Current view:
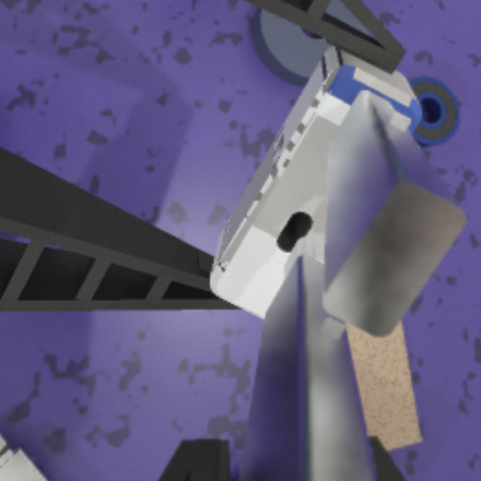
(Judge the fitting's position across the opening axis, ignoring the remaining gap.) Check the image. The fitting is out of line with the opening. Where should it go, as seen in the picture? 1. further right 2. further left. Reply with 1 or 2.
2

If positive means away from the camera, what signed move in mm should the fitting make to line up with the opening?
+1.6 mm

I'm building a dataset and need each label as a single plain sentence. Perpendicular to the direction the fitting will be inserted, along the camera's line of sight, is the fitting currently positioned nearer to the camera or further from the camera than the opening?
It is positioned nearer to the camera.

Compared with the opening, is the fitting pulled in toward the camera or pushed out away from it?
Pulled in
